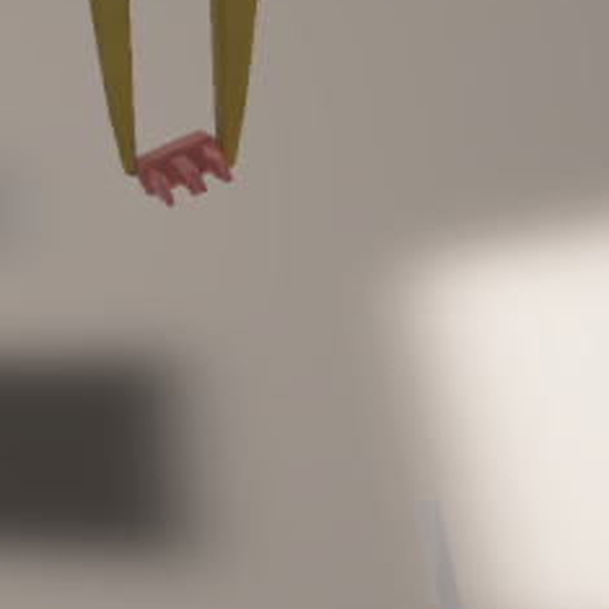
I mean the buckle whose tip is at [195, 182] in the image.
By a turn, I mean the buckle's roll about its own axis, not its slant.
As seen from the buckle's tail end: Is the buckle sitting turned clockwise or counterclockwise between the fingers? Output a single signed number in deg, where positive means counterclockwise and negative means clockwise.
-21
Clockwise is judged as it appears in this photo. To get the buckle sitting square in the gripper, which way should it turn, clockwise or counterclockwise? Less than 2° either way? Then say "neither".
clockwise
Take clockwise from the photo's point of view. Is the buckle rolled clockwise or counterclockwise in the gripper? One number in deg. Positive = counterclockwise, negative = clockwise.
21
